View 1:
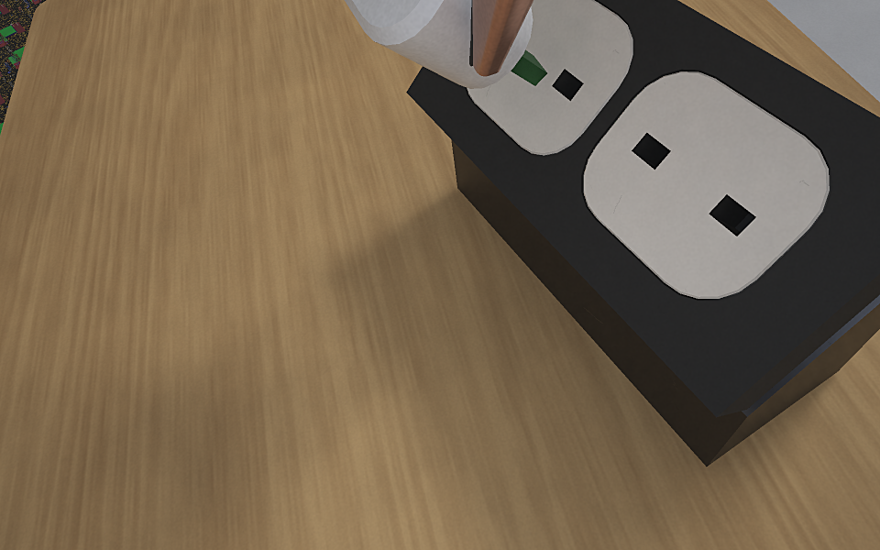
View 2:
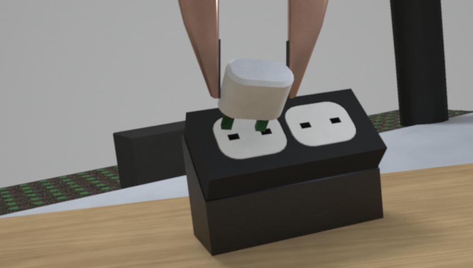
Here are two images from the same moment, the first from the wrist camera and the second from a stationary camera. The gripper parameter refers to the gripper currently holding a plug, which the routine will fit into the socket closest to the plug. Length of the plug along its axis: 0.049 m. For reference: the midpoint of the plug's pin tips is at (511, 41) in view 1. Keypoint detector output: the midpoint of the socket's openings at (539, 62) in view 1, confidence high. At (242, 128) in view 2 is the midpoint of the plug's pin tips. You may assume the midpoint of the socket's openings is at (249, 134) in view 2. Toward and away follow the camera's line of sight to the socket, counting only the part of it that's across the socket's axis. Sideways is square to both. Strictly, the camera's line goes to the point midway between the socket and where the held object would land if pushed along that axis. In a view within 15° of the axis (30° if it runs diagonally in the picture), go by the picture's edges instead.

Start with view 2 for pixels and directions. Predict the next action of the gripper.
Swing the plug's tail end 4° left and 3° to the near side, pivoting on its tip. Twist it 11° counterclockwise, as seen from its tail end. Shift the plug 5 mm right and 2 mm to the far side. Then push it straight in.
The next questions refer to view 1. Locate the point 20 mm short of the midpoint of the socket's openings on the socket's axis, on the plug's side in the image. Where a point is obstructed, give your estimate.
(491, 29)
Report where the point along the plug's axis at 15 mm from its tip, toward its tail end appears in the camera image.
(477, 17)
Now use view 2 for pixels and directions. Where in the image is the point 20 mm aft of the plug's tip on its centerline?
(249, 106)
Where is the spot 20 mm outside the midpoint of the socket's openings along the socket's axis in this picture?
(254, 112)
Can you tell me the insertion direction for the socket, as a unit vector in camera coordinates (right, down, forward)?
[-0.12, 0.66, 0.74]
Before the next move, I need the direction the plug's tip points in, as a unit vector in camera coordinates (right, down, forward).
[-0.20, 0.67, 0.71]
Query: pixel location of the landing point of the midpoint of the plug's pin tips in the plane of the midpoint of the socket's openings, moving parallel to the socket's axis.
(241, 135)
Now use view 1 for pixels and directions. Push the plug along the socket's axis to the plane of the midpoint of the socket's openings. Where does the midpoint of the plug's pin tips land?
(526, 51)
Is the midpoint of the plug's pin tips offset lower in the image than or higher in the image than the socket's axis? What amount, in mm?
0 mm
